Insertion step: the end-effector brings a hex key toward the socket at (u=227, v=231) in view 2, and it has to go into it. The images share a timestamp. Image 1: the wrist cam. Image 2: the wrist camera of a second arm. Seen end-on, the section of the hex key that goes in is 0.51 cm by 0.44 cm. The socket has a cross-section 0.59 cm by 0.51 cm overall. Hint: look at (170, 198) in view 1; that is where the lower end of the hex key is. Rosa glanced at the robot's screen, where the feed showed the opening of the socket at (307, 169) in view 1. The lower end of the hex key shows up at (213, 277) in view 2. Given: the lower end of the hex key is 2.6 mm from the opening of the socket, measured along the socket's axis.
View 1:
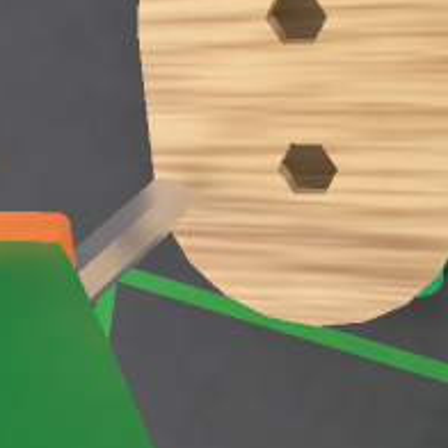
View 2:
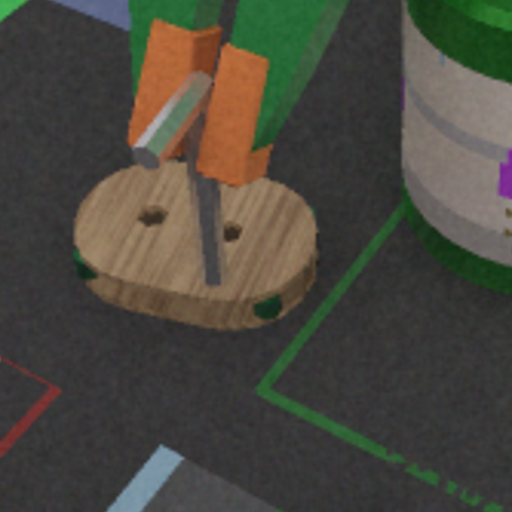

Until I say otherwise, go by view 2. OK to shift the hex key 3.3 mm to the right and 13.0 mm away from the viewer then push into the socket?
No. Swing the hex key's tail end 2.3° away from the viewer, pivoting on its tip. Turn it 7.0° anticlockwise, as seen from its tail end. Then make that move, and guide it straight in.
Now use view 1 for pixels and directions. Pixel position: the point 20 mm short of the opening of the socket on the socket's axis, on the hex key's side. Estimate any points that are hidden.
(235, 248)
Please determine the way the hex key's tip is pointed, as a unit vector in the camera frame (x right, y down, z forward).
[0.51, -0.43, 0.74]
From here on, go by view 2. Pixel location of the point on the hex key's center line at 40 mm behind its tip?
(196, 111)
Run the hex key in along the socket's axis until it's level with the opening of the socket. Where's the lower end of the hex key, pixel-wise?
(214, 287)
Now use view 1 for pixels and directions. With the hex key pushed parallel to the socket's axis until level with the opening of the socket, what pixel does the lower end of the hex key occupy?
(179, 189)
